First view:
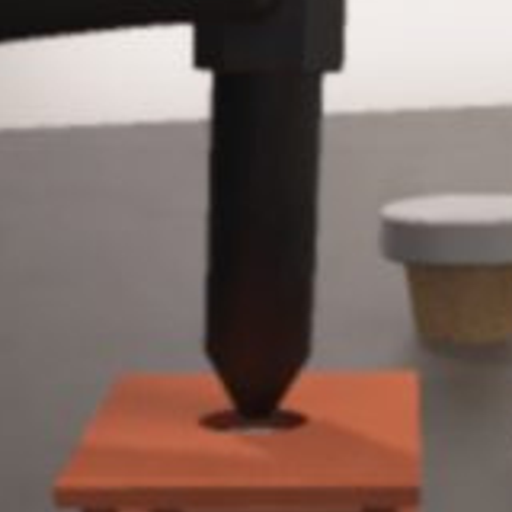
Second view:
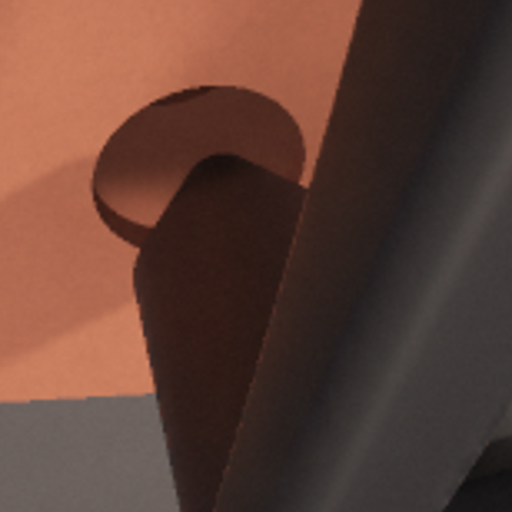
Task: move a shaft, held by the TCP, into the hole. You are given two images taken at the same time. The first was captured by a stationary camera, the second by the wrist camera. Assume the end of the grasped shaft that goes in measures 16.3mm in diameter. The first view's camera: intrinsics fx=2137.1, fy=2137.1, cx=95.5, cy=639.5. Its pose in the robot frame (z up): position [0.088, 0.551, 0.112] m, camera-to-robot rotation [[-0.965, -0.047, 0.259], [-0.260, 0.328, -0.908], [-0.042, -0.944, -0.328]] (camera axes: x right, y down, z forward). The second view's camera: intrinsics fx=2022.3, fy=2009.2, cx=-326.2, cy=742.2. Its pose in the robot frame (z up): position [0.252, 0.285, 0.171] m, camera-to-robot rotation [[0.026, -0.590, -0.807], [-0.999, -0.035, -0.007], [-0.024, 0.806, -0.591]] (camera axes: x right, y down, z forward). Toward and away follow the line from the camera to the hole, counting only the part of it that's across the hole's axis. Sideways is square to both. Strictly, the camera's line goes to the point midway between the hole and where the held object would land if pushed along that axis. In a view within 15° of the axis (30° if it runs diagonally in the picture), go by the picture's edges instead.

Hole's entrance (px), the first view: [253, 420]
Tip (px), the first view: [255, 416]
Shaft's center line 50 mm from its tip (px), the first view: [267, 72]
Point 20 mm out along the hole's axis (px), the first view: [250, 287]
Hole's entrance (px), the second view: [197, 173]
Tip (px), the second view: [217, 177]
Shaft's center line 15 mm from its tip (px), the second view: [250, 309]
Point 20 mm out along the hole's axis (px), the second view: [232, 344]
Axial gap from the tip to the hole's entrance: 0.3 mm
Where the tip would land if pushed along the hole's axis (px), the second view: [217, 175]
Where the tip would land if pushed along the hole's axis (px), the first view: [255, 418]

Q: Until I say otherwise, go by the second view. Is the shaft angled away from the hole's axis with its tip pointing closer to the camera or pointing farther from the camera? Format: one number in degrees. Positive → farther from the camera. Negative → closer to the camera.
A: -3.2

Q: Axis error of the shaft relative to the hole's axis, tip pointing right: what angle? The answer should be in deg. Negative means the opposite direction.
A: -1.4

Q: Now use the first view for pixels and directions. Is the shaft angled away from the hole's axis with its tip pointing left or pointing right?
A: Left
